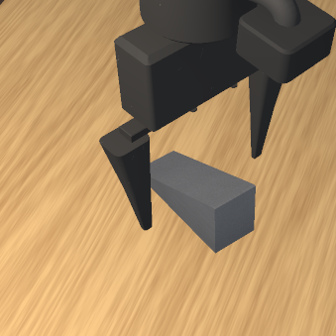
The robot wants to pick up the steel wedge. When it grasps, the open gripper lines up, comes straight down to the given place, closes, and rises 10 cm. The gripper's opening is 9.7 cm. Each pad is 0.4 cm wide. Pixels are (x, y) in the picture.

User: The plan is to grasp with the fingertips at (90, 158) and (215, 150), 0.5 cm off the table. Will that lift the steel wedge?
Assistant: No.
